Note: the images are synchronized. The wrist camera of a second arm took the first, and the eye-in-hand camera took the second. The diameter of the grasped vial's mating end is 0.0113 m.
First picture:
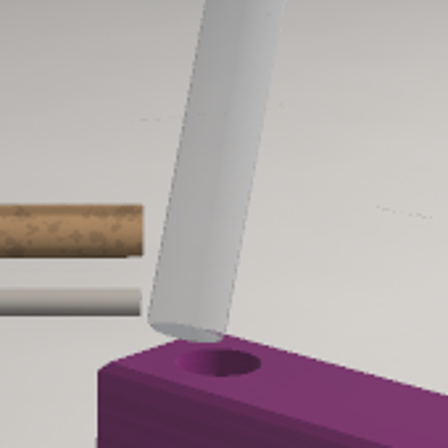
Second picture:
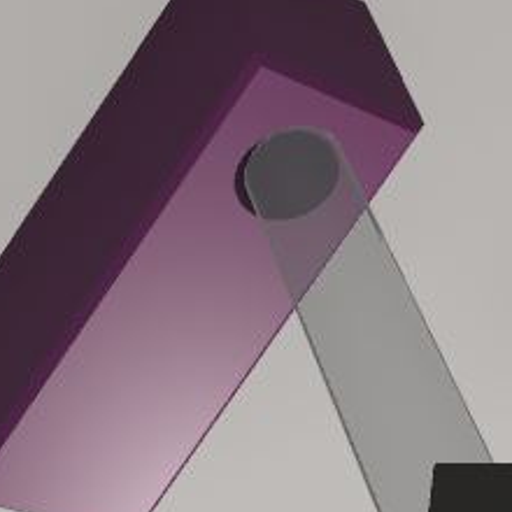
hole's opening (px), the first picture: (218, 362)
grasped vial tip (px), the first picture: (185, 332)
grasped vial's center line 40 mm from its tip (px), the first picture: (236, 50)
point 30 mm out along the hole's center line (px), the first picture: (221, 149)
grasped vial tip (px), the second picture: (290, 160)
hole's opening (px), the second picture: (287, 176)
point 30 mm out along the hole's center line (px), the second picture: (341, 342)
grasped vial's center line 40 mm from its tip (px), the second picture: (413, 437)
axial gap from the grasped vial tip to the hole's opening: 4 mm
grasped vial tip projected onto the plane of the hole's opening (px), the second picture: (284, 141)
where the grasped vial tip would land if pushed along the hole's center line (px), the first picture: (184, 360)
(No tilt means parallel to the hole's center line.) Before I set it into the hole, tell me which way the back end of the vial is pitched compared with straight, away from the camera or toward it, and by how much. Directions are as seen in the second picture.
Away from the camera by 10.2°
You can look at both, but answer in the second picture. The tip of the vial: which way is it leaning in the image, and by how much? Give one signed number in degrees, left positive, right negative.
3.9°
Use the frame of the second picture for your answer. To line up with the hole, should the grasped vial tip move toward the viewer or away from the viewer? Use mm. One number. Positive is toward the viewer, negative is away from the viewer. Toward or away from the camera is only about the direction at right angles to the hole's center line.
-5
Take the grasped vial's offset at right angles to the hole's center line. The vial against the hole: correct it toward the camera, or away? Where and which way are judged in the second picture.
away
